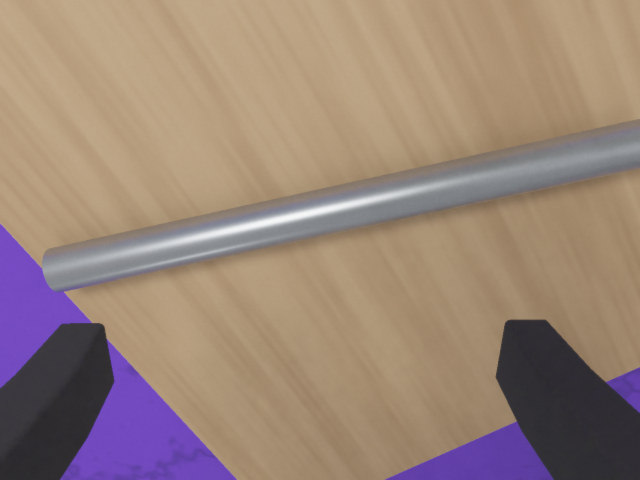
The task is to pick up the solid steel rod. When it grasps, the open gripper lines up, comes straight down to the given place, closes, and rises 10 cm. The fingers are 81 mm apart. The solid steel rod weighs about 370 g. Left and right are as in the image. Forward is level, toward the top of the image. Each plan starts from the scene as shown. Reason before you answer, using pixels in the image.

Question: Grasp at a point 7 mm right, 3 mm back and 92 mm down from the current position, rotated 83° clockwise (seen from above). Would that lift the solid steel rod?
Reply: Open fingertips: (311, 90) and (339, 301)
Their height above the table: 8 mm
Way in: clear.
The fingers overlap it by 9 mm from their tips.
Width at the pads: 17 mm
Once gripped, the pads press on it head-on.
Weight: about 370 g
Center of mass: (337, 209), 4 mm horizontally from the middle of where it's gripped
The pads can hold that.
Answer: Yes.

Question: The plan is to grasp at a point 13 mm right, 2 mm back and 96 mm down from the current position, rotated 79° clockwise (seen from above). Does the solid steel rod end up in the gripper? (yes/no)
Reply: Open fingertips: (321, 87) and (359, 292)
Their height above the table: 3 mm
Way in: clear.
The fingers overlap it by 14 mm from their tips.
Width at the pads: 16 mm
Once gripped, the pads press on it head-on.
Weight: about 370 g
Center of mass: (337, 209), 2 mm horizontally from the middle of where it's gripped
The pads can hold that.
Answer: yes
